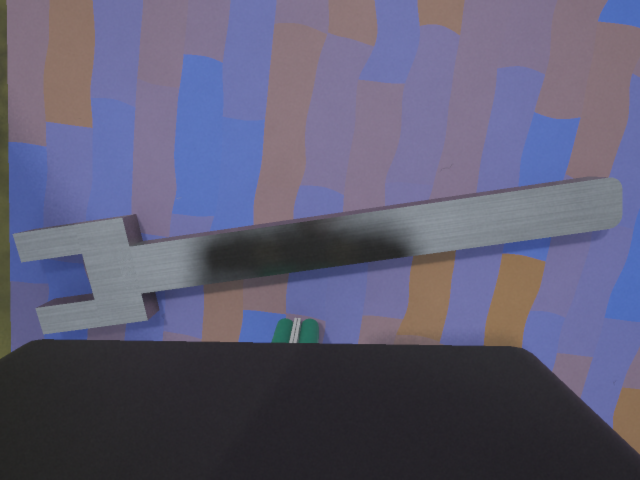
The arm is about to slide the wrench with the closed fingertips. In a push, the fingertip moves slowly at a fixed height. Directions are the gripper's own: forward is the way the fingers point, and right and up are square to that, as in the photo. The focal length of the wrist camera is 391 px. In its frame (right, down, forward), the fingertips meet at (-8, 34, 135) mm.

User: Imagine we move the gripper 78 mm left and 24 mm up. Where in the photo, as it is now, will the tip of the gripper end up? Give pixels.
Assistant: (68, 268)

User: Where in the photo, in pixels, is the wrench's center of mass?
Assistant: (287, 246)

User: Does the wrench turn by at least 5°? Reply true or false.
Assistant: true

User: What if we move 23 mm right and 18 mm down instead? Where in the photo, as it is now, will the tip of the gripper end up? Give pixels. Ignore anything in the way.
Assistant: (362, 384)

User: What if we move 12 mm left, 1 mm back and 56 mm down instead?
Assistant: (265, 478)
